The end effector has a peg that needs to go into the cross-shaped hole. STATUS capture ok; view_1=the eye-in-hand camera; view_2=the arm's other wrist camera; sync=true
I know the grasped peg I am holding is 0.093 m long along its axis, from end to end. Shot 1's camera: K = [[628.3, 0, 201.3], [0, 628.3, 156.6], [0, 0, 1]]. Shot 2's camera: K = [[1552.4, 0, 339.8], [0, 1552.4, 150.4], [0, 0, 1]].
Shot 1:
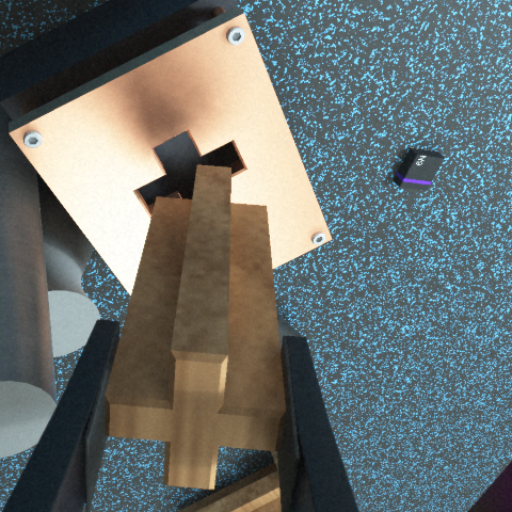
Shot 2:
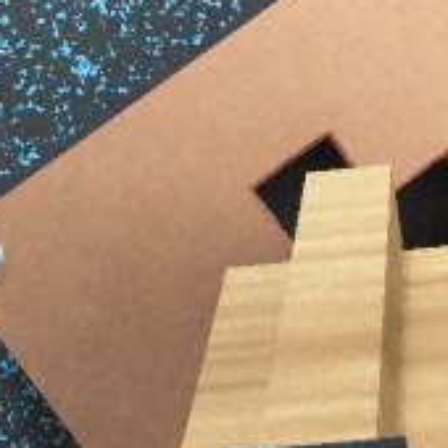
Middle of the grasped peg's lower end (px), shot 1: (210, 214)
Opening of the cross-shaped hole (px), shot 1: (191, 180)
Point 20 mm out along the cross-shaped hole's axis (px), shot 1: (205, 212)
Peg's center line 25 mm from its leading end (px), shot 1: (207, 253)
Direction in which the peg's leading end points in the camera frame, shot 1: [0.05, -0.39, 0.92]
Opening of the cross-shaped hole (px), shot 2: (366, 268)
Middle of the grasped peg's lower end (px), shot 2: (367, 287)
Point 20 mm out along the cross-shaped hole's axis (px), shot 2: (377, 288)
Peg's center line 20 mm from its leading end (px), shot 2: (361, 362)
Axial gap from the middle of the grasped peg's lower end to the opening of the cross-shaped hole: 23.2 mm
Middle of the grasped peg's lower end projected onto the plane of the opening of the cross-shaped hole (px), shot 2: (355, 265)
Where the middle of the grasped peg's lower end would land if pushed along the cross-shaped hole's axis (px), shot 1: (193, 176)
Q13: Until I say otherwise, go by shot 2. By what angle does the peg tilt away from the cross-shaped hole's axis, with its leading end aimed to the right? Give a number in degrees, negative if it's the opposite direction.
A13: 6
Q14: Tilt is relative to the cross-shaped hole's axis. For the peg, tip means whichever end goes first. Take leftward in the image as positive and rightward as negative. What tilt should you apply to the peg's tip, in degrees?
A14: 6°
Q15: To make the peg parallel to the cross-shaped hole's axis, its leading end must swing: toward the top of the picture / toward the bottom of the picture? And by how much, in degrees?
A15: 20° down
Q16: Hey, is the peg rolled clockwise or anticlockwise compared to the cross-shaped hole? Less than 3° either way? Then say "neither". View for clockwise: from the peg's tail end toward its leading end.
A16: Clockwise
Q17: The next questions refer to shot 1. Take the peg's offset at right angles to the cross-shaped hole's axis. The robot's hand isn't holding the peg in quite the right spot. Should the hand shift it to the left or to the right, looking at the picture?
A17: It should shift it to the left.
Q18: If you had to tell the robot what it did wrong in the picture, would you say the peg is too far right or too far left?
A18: I'd say it's too far right.
